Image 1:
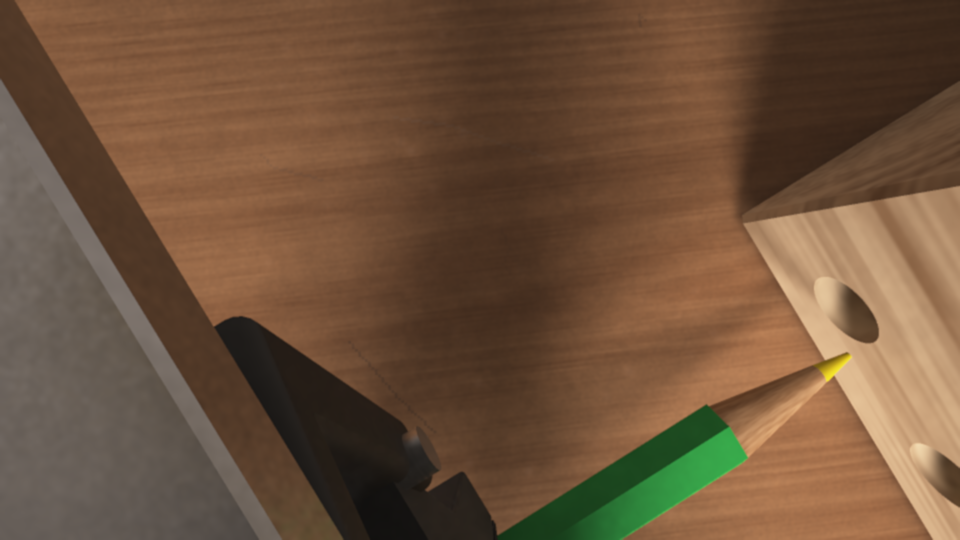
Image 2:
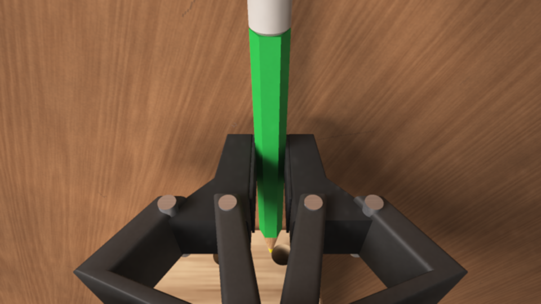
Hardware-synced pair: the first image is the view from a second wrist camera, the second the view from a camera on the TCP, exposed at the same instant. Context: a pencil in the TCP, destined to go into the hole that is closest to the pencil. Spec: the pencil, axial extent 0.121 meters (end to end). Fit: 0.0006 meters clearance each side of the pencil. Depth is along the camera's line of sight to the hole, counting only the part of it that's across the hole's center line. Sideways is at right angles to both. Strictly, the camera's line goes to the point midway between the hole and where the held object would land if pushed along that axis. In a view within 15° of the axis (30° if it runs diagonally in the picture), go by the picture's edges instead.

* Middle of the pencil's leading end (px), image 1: [848, 355]
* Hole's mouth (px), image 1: [844, 310]
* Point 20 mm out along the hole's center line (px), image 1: [724, 385]
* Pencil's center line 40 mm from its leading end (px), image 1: [606, 508]
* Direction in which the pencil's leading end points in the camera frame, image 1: [0.85, -0.52, 0.04]
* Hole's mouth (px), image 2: [282, 254]
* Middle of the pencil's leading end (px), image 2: [270, 251]
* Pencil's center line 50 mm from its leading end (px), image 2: [270, 186]
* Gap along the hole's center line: 2.8 mm
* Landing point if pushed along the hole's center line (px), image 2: [270, 254]
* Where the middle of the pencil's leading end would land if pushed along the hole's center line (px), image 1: [865, 344]

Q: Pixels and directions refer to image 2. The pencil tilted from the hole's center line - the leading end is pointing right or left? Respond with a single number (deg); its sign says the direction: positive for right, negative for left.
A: -0.2

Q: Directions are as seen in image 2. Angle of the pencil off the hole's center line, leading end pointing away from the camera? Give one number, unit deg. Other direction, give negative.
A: 0.6

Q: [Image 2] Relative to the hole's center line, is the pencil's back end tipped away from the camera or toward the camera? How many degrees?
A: Toward, 0.6°
